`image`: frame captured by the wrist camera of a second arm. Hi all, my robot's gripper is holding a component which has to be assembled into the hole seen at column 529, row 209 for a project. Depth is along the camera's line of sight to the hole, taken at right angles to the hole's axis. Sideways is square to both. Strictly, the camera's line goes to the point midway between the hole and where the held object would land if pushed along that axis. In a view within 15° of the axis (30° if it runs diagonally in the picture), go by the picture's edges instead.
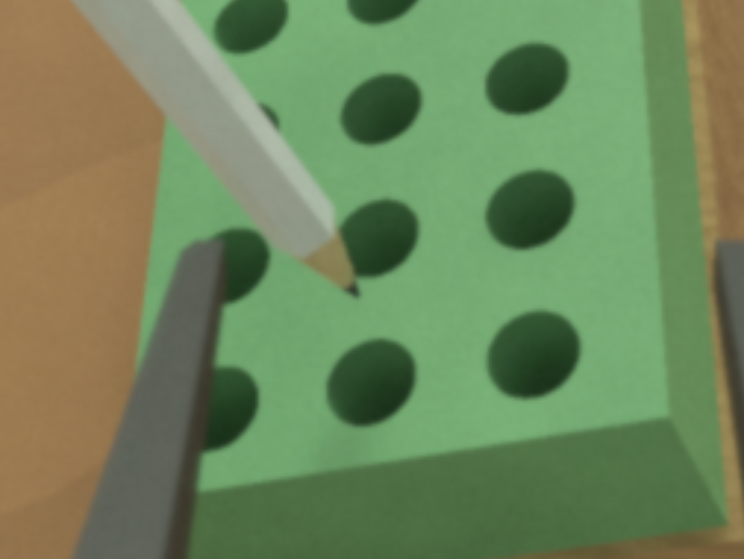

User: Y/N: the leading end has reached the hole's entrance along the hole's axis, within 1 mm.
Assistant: No
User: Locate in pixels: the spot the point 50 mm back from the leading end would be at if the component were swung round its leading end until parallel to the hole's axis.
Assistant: x=196, y=72
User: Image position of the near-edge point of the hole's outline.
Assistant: x=551, y=240
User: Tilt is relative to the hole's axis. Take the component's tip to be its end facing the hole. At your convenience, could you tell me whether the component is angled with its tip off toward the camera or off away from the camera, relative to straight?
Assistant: Away
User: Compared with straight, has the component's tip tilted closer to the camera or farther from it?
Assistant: Farther from the camera.
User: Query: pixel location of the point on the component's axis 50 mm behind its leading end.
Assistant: x=195, y=87
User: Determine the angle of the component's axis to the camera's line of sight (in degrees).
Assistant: 36°
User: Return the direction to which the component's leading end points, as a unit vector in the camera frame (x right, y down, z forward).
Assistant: [0.32, 0.58, 0.75]
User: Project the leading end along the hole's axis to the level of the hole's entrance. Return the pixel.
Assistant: x=382, y=330
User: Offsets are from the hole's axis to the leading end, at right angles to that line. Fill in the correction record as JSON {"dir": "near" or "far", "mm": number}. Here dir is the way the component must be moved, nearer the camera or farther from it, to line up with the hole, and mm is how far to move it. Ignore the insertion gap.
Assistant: {"dir": "far", "mm": 3}
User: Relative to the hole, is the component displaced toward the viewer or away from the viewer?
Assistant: Toward the viewer
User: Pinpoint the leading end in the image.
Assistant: x=357, y=295
